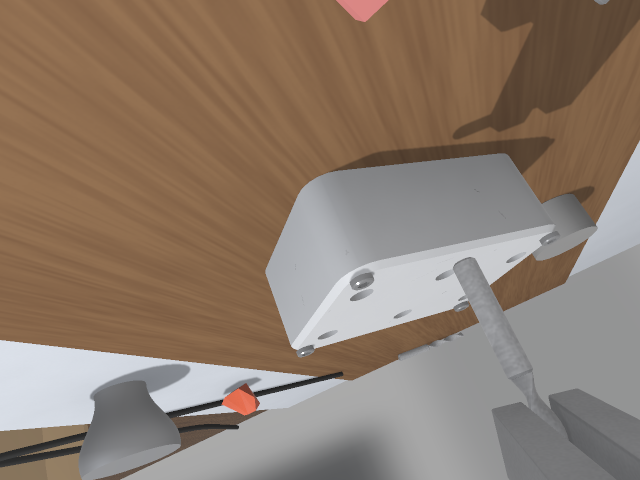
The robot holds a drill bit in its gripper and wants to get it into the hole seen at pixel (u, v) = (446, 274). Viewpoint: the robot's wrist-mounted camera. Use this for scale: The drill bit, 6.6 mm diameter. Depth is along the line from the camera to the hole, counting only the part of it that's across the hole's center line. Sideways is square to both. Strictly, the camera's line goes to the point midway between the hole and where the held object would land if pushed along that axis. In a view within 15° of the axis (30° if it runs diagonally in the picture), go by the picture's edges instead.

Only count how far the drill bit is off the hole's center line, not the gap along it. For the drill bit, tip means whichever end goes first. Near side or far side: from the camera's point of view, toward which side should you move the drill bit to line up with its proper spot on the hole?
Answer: Far side
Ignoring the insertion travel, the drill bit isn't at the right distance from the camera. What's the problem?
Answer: It's too close to the camera.
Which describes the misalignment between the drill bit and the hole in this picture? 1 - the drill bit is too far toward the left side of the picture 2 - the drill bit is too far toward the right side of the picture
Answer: 2
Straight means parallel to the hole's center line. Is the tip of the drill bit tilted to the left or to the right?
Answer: The tip is tilted to the right.
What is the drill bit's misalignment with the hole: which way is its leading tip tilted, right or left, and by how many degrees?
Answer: Right, 2 degrees
